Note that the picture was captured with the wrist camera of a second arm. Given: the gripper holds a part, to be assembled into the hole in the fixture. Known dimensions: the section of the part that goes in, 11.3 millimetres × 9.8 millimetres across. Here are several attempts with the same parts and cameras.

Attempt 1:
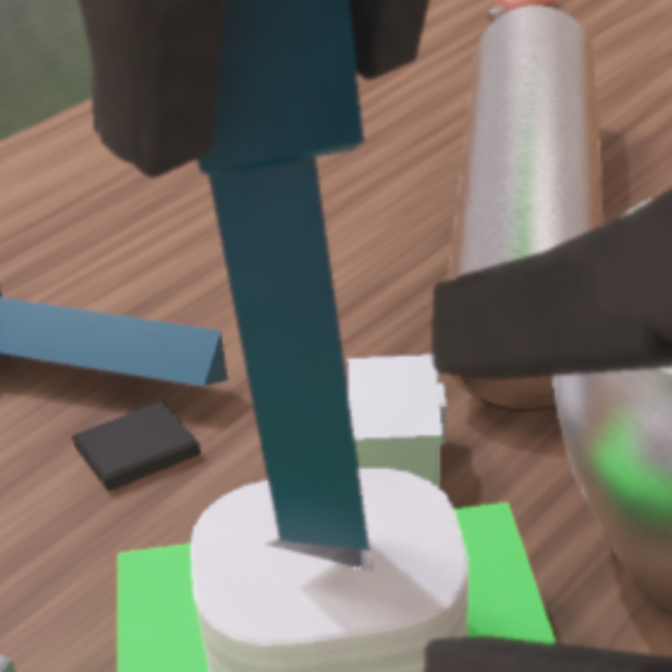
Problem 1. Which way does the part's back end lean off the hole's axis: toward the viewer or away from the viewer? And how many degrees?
4° away
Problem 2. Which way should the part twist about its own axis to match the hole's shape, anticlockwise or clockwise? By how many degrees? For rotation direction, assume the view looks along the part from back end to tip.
5° clockwise

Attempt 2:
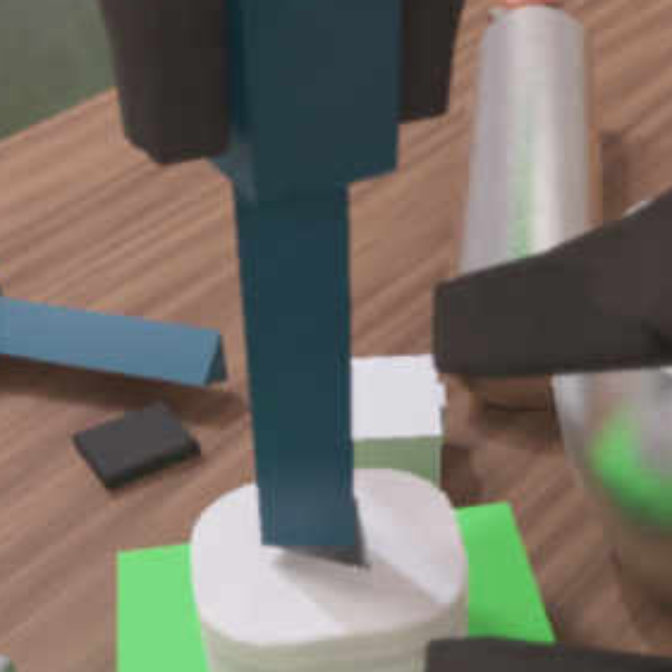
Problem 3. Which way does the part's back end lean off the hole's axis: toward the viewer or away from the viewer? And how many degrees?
0°
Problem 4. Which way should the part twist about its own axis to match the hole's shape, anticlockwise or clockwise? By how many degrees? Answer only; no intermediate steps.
22° clockwise

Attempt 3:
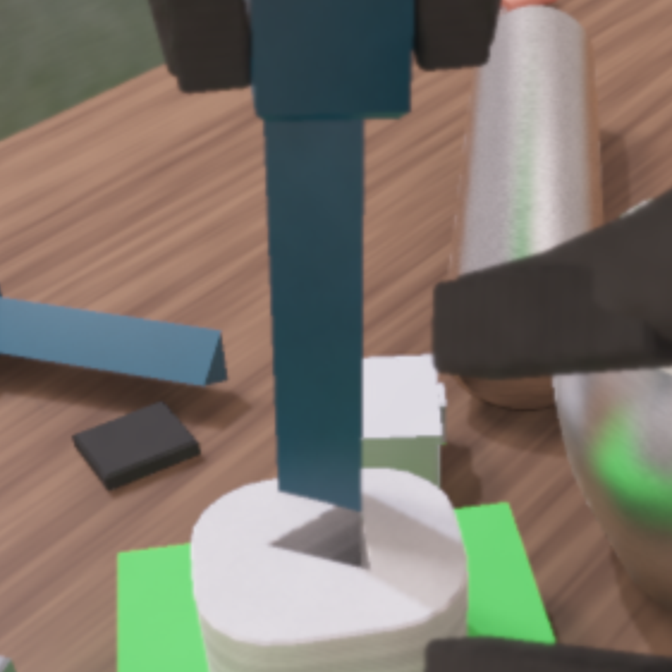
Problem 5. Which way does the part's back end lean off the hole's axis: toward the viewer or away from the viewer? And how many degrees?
7° away
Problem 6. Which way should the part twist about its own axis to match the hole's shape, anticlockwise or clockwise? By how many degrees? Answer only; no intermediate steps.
1° anticlockwise

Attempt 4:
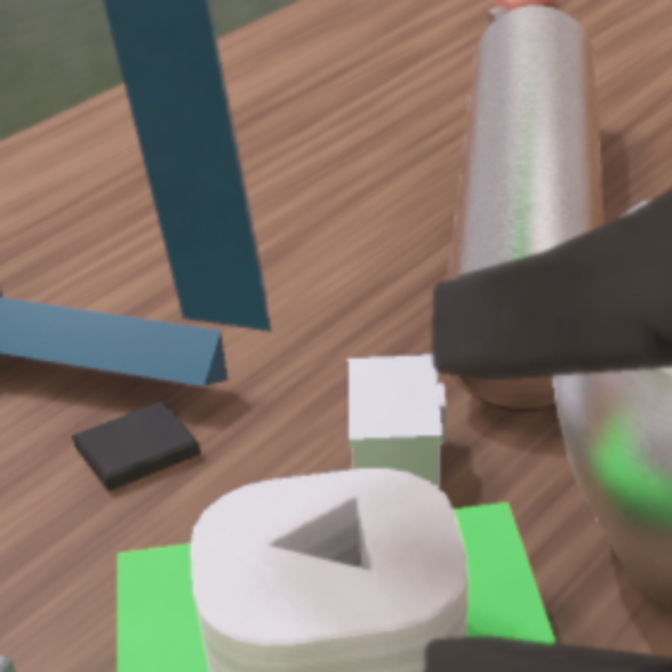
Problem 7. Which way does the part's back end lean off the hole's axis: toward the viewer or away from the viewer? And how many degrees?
0°
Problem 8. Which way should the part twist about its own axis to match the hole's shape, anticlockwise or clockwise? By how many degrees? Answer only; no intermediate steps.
0°

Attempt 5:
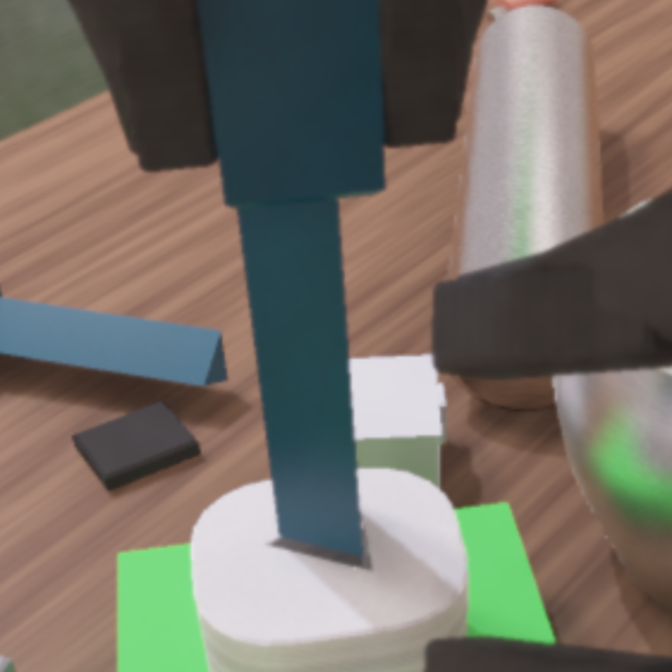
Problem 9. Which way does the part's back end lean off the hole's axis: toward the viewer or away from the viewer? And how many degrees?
0°
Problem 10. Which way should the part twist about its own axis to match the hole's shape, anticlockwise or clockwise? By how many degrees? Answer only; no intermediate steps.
0°

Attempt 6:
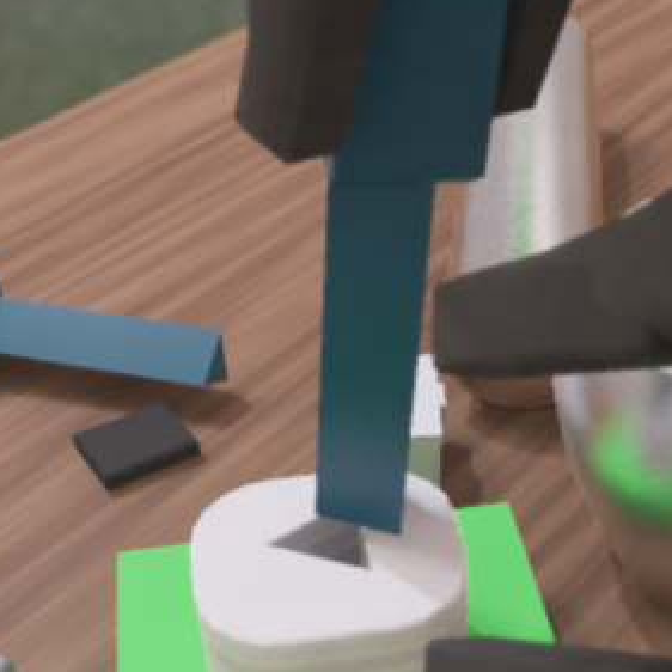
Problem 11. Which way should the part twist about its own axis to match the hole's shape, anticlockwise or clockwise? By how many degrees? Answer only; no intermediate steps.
4° clockwise

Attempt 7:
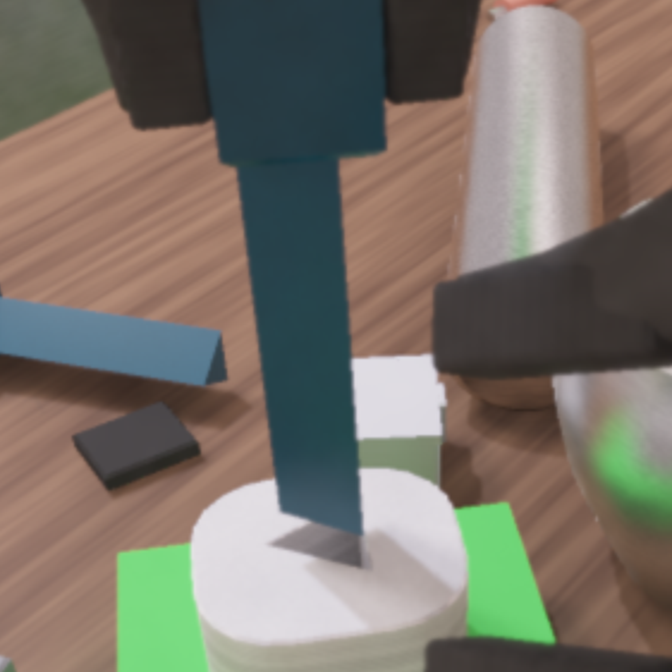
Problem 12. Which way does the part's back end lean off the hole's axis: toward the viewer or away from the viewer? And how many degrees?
0°
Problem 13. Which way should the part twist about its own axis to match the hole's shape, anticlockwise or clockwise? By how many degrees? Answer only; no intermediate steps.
3° anticlockwise

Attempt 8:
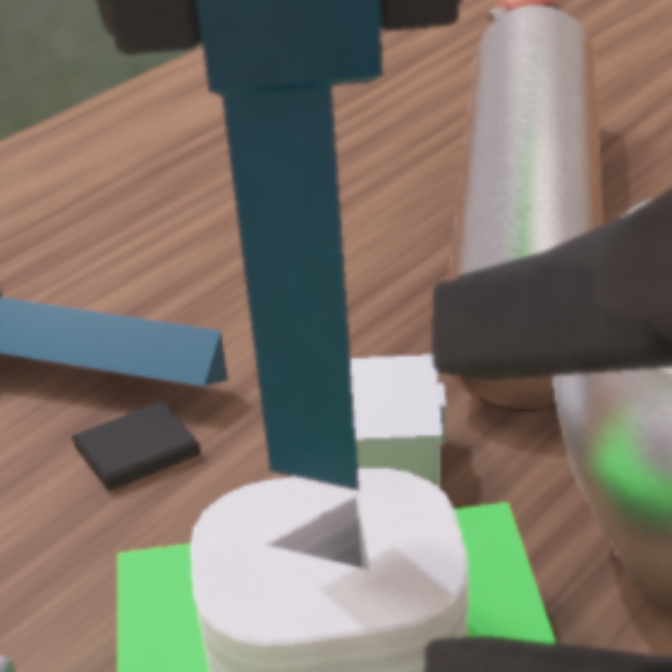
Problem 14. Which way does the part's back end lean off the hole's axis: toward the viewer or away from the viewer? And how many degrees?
0°
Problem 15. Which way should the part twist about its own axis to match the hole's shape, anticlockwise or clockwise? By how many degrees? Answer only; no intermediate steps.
0°
